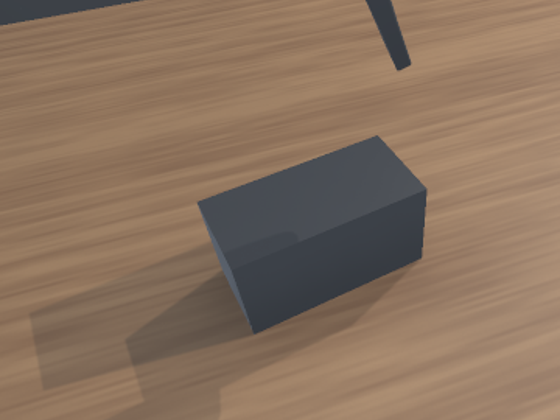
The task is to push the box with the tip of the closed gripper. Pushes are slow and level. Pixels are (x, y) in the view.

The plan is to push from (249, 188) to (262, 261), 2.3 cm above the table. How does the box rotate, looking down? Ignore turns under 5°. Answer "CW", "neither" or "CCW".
CCW
